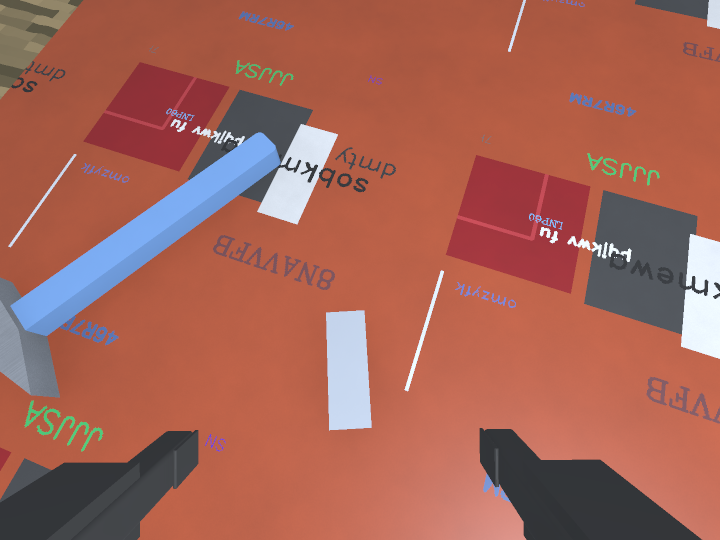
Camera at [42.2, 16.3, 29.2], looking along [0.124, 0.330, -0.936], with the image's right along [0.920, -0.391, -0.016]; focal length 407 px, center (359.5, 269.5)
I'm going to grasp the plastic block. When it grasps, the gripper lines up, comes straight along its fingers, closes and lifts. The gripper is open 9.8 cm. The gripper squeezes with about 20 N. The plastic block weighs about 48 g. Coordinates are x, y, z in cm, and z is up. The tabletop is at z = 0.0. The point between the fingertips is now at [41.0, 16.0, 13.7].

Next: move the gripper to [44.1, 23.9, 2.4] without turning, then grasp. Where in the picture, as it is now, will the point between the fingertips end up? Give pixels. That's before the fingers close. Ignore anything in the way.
[347, 301]

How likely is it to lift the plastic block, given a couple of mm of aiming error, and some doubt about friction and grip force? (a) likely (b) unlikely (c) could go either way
c

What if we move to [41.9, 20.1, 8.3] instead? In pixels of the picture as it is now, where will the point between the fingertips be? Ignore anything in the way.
[330, 352]

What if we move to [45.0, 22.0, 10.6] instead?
[372, 283]

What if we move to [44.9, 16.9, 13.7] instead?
[427, 377]

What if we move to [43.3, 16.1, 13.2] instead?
[395, 415]

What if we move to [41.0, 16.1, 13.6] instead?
[337, 442]

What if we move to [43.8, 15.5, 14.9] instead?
[420, 426]

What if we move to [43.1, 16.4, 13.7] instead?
[388, 408]

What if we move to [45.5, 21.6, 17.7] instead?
[395, 213]
